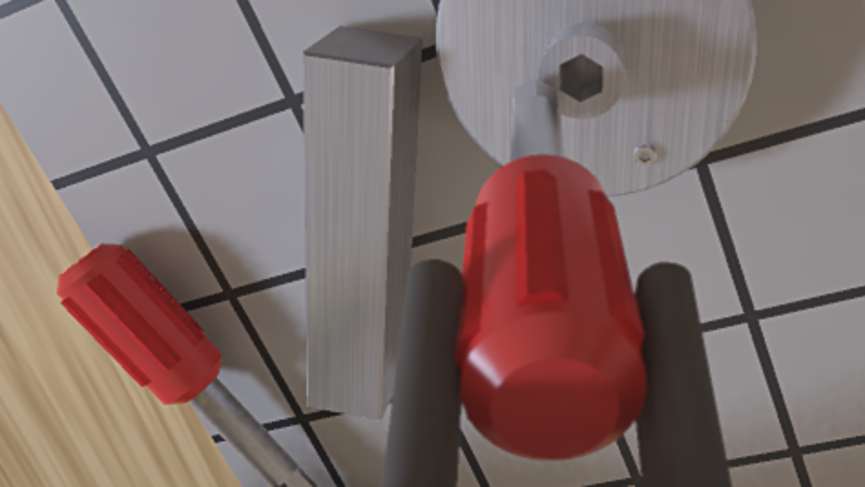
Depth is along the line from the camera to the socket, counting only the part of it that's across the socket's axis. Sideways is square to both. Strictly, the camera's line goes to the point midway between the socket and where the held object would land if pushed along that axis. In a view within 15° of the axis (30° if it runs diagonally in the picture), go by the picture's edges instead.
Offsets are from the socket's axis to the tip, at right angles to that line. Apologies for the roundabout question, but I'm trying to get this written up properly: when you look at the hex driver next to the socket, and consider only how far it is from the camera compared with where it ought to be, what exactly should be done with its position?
Move it closer to the camera
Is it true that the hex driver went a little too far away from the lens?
Yes
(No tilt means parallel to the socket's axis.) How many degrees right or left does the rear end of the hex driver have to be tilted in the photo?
10° left.
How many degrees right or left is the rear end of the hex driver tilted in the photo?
10° right.
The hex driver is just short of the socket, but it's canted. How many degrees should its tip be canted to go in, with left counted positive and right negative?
-10°
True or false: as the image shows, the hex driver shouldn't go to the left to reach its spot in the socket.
True
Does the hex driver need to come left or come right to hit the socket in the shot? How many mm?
Right, 6.2 mm
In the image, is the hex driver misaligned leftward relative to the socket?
Yes
